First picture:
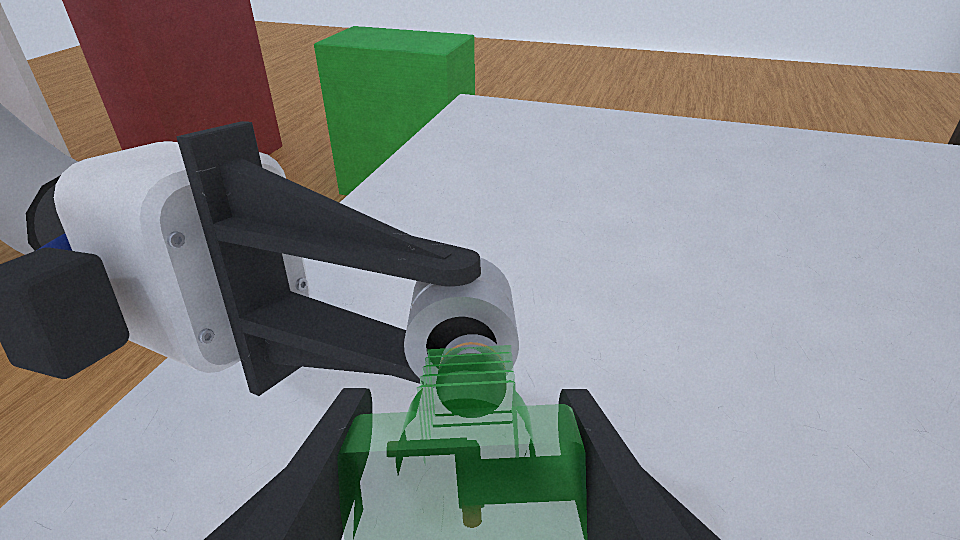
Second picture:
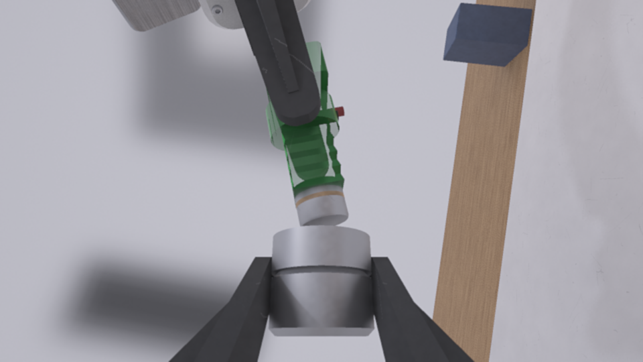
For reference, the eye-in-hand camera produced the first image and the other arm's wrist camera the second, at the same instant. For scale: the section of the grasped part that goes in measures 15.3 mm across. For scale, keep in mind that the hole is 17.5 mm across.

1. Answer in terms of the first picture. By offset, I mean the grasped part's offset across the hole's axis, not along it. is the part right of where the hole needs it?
yes

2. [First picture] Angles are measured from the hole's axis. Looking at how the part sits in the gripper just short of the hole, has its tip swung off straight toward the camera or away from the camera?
Its tip has swung 12° away from the camera.

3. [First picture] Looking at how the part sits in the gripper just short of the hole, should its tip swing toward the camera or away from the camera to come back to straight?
Its tip should swing 12° toward the camera.

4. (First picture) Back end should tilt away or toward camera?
away

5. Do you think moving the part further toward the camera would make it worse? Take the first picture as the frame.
No

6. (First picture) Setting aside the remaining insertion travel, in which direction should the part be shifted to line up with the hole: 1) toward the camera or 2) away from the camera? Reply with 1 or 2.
1

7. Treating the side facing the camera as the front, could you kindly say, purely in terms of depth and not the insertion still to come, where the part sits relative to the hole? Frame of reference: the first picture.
Behind it

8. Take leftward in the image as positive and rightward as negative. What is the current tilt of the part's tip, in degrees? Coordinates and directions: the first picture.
-2°
